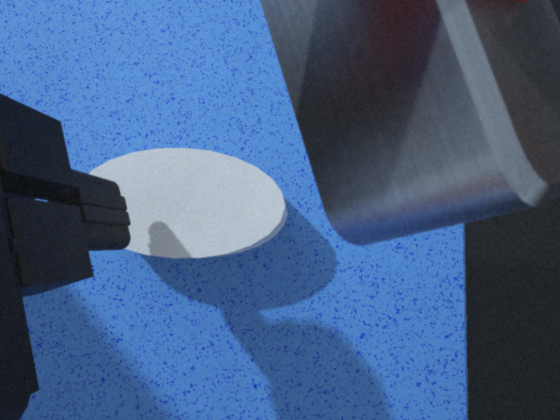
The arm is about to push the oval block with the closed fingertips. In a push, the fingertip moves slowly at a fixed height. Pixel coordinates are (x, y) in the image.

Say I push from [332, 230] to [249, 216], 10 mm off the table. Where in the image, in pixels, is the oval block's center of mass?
[189, 205]

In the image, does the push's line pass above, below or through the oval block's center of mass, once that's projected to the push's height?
Through it

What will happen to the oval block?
It slides along with almost no turn.
